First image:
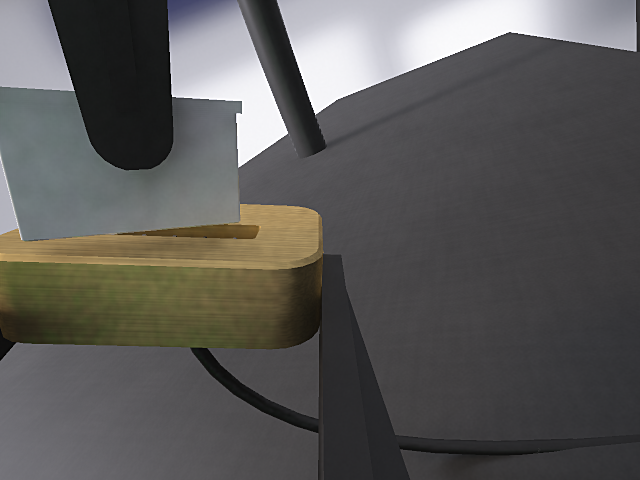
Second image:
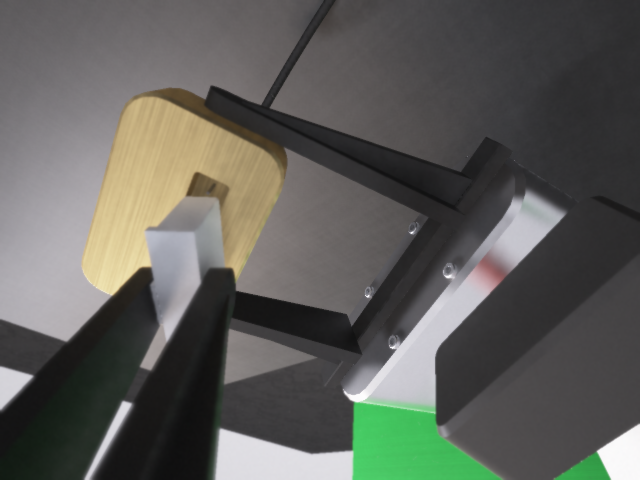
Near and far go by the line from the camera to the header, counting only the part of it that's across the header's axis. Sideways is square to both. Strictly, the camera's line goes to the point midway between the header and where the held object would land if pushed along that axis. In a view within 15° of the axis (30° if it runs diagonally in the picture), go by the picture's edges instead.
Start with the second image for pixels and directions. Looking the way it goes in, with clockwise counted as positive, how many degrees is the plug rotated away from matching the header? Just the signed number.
-25.4

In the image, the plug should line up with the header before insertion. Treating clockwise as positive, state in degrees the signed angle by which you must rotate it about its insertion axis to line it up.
+25.4°

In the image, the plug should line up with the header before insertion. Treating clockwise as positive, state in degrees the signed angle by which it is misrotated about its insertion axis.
-25.4°

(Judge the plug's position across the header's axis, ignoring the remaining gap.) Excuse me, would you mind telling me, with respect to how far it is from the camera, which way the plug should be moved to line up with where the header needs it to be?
Nearer the camera

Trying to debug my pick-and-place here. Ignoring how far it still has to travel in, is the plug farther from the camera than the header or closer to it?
Farther

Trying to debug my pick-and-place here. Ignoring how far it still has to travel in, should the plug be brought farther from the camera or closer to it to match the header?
Closer

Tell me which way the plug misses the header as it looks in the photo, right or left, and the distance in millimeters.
Right, 6.6 millimeters

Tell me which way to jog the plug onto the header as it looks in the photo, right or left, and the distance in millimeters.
Left, 6.6 millimeters

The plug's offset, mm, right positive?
6.6 mm
